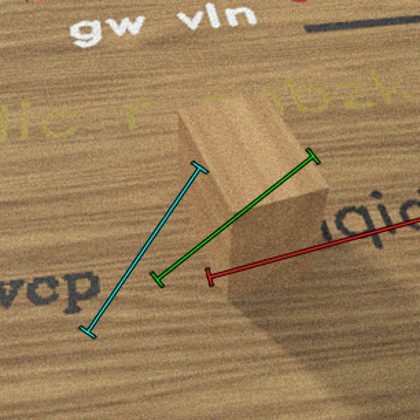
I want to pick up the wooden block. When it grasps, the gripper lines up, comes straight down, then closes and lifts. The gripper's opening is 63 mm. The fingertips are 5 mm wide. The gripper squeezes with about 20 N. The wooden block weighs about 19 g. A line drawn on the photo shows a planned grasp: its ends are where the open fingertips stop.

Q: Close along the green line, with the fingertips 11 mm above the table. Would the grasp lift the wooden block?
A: Yes.
